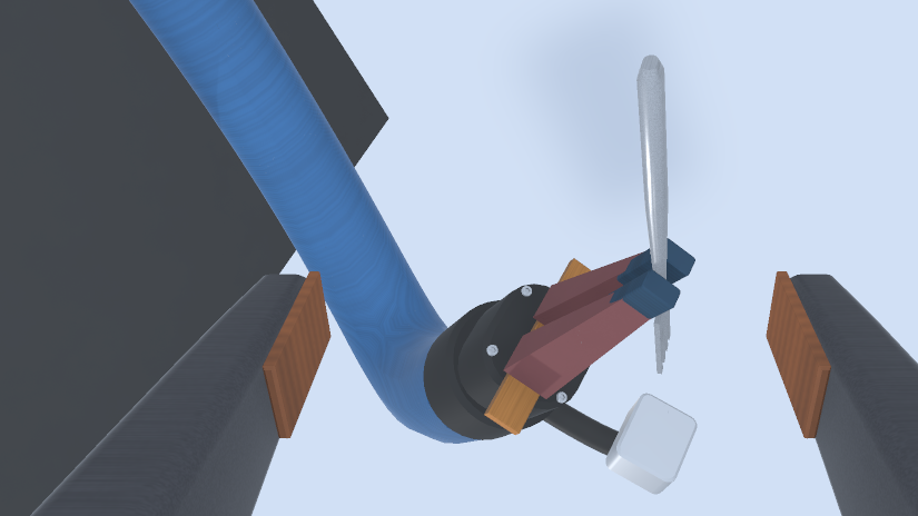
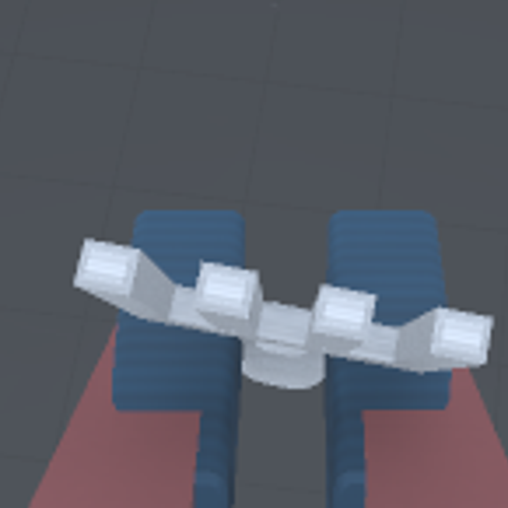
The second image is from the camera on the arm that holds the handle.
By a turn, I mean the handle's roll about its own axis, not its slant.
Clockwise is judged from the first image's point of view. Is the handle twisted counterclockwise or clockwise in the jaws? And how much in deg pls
counterclockwise, 10°
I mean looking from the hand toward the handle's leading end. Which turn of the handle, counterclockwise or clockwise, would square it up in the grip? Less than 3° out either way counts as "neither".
counterclockwise
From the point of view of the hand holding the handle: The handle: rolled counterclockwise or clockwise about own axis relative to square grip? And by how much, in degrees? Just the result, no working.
clockwise, 10°
